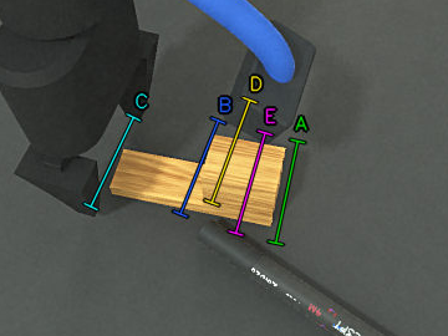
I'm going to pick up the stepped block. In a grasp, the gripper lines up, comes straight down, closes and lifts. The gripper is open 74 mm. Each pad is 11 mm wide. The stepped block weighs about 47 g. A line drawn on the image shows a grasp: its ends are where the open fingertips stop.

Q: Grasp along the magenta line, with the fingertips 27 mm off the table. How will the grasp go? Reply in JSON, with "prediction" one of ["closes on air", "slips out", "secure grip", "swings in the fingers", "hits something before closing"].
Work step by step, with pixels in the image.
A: Open fingertips: (235, 233) and (265, 133)
Way in: clear.
The fingers overlap it by 18 mm from their tips.
Width at the pads: 30 mm
Once gripped, the pads press on it head-on.
Weight: about 47 g
Center of mass: (224, 181), 17 mm horizontally from the middle of where it's gripped
The pads can hold that.
Answer: {"prediction": "secure grip"}
